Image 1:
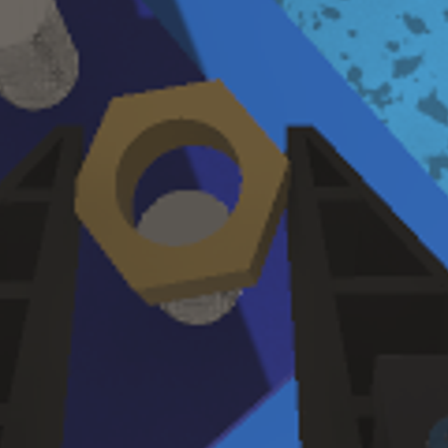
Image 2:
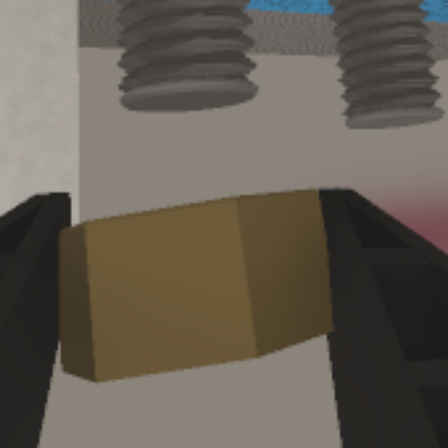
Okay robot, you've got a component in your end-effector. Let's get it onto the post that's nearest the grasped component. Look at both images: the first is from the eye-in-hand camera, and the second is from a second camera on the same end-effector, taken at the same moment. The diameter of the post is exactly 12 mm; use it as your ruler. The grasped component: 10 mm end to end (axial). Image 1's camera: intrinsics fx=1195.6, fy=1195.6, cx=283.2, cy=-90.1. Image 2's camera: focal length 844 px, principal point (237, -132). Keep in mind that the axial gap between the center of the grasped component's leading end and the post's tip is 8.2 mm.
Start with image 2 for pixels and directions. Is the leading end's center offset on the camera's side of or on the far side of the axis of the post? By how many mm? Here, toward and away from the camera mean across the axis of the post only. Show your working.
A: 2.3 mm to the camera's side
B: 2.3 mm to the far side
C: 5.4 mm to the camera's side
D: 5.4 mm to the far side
Leading end at (184, 209), post at (189, 102)
Gap along the axis ≈ 8.2 mm
Pushed straight on, it lands at (179, 106)
Its miss has a component of 4.0 px away from the camera
Scale that way ≈ 1.74 px/mm
Offset = 4.0 / 1.74 = 2.3 mm
Answer: B
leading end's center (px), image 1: (191, 203)
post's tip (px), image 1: (186, 240)
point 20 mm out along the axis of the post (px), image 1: (173, 199)
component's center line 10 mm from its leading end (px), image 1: (178, 181)
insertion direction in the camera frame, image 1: [-0.01, 0.44, 0.90]
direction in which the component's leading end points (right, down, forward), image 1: [0.06, 0.44, 0.90]
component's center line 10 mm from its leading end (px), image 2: (200, 347)
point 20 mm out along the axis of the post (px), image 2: (205, 377)
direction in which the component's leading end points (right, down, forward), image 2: [-0.15, -0.91, 0.40]
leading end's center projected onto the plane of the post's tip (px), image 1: (195, 220)
